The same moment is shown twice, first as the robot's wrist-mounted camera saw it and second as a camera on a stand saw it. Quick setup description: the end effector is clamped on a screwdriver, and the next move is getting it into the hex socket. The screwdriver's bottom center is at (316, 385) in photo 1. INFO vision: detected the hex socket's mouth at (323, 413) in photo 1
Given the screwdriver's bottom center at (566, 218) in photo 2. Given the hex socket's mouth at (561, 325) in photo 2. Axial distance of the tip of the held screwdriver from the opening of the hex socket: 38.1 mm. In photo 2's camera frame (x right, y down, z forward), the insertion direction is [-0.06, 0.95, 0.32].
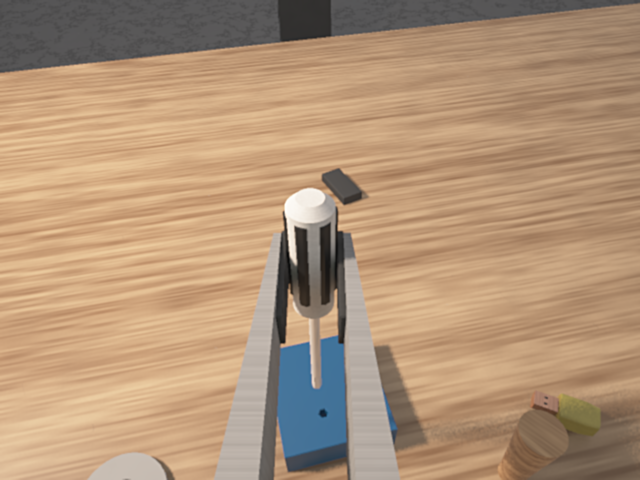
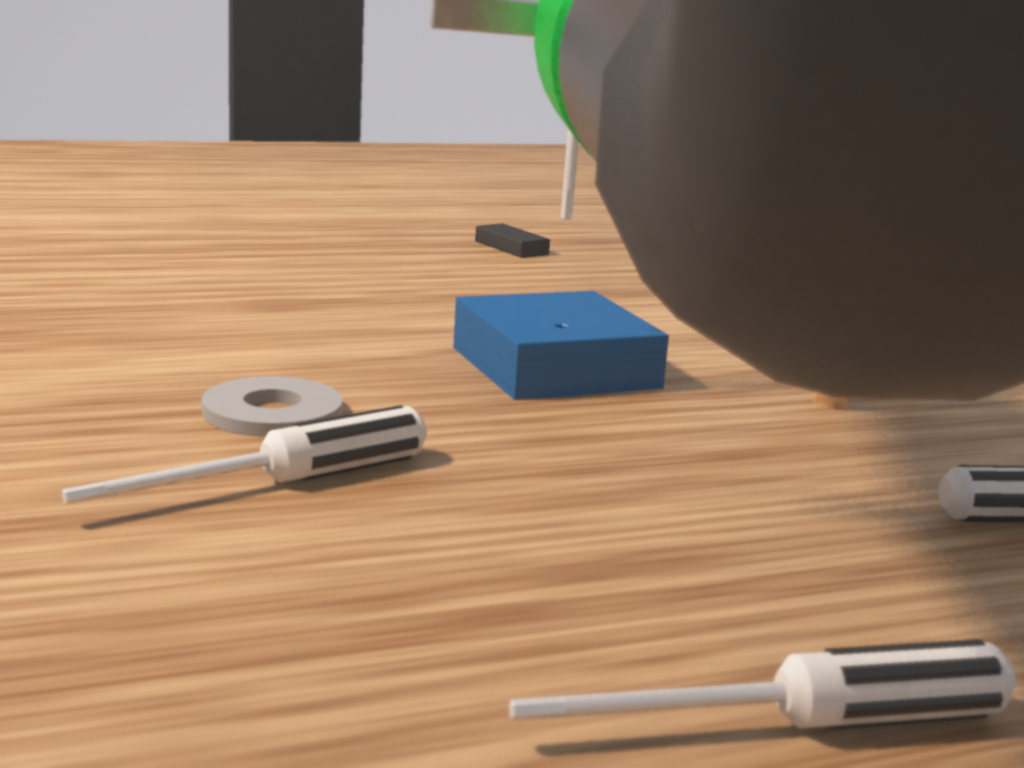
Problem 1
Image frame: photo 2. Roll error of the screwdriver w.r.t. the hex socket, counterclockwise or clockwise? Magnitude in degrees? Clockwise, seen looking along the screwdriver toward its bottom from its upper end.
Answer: Can't tell exactly from this view: somewhere between 35 degrees clockwise and 4 degrees clockwise. A closer look or another angle would help.
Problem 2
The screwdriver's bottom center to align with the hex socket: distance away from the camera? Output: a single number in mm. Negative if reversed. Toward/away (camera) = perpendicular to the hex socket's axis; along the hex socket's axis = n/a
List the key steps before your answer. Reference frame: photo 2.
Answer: Photo 2: bottom at (566, 218), hex socket at (561, 325)
Photo 1: bottom at (316, 385), hex socket at (323, 413)
Let g be the gap along the axis, d the offset away from photo 2's camera, and s the offset to the right in photo 2
s ≈ -1.1 mm
In photo 2 it looks 35.3 mm out along the axis: 0.96 g + 0.27 d = 35.3
In photo 1 it looks 11.4 mm out along the axis: 0.4 g + 0.88 d - 0.23 s = 11.4
Solving: g = 38.1 mm, d = -4.6 mm
=> 4.6
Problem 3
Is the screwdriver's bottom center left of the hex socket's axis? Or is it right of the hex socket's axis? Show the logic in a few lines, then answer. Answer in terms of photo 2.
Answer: Bottom at (566, 218), hex socket at (561, 325)
Gap along the axis ≈ 38.1 mm
Pushed straight in, it lands at (557, 329)
Its miss has a component of 3.2 px left
Scale that way ≈ 2.93 px/mm
Offset = 3.2 / 2.93 = 1.1 mm
=> Left
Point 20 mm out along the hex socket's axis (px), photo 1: (322, 394)
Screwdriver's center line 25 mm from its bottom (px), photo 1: (315, 353)
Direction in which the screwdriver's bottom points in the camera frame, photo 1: [0.01, 0.72, 0.69]
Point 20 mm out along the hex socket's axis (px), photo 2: (565, 269)
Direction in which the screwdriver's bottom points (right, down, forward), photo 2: [-0.07, 0.95, 0.30]
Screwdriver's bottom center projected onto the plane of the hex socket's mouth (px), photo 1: (319, 421)
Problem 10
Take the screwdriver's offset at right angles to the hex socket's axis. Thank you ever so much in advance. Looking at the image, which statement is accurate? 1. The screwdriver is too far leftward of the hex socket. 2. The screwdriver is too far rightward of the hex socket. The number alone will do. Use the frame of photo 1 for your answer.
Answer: 1
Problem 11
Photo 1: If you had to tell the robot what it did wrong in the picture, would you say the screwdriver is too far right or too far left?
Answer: I'd say it's too far left.
